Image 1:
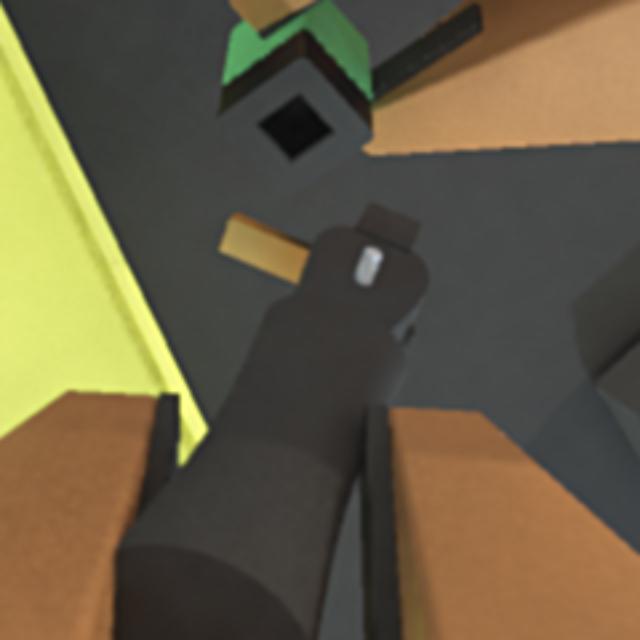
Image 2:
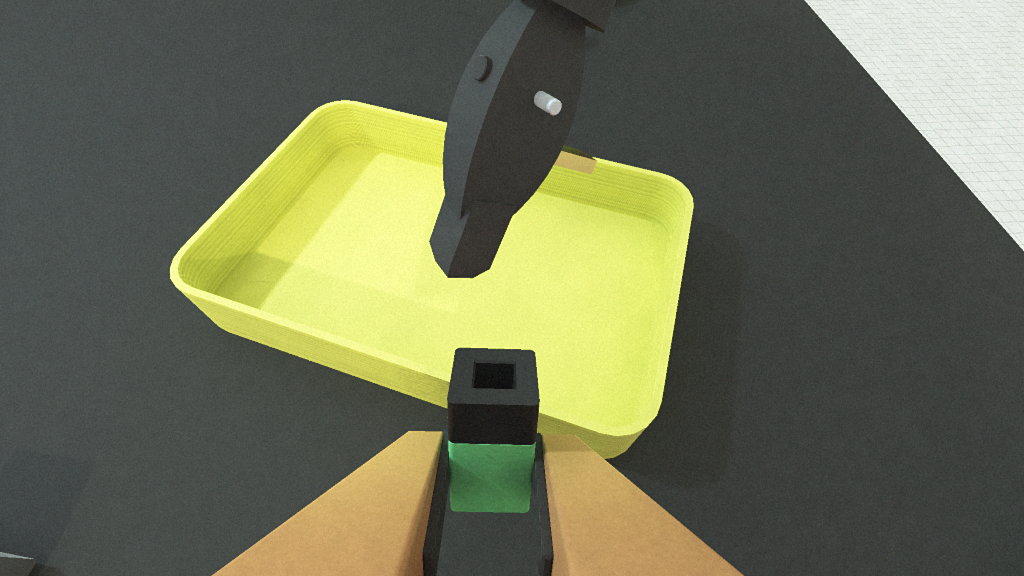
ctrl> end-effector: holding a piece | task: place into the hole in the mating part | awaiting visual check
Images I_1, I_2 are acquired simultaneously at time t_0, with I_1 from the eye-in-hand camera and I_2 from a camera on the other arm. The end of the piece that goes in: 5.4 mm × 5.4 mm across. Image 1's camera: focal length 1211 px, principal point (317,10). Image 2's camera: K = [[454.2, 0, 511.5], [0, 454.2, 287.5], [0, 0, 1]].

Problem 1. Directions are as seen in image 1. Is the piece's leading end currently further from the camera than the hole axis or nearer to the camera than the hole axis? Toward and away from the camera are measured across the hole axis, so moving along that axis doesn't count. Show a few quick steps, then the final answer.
Image 1: tip at (389,230), hole at (295,129)
Image 2: tip at (454,269), hole at (494,374)
Let g be the gap along the axis, d the offset away from image 1's camera, and s the offset to the right in image 1
s ≈ 9.7 mm
In image 1 it looks 9.2 mm out along the axis: 0.49 g + 0.87 d - 0.06 s = 9.2
In image 2 it looks 11.7 mm out along the axis: 0.77 g + 0.39 d - 0.5 s = 11.7
Solving: g = 22.1 mm, d = -1.2 mm
Final answer: Nearer
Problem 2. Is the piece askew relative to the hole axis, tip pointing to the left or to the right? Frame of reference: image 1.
Right
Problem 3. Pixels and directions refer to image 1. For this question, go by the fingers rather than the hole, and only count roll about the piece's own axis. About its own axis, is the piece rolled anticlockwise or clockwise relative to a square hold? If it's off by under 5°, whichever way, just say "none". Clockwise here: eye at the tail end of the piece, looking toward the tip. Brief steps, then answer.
Across its tip, its midline runs from (372,223) to (405,237)
Square in the fingers, that would run from (371,228) to (406,232)
So it's rolled about 16° clockwise
Final answer: Clockwise
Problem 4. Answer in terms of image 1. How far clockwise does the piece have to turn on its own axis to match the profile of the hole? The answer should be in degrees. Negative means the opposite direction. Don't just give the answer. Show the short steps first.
Across its tip, its midline runs from (372,223) to (405,237)
Matched to the hole, that would run from (378,216) to (399,244)
So it's rolled about 33° anticlockwise
Final answer: 33
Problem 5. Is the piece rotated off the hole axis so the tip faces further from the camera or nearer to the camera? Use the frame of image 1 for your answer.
Further
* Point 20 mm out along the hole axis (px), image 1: (289,229)
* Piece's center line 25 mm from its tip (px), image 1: (340,332)
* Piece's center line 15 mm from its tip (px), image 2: (501,145)
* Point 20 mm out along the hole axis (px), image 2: (498,256)
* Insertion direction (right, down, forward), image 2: [-0.05, 0.88, 0.48]
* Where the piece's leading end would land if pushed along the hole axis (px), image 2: (456,411)
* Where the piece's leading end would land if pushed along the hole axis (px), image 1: (380,119)
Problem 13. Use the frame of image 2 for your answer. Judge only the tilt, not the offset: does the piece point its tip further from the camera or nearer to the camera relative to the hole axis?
Further
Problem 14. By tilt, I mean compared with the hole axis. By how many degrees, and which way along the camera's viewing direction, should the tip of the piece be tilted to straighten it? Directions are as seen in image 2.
2° toward the camera
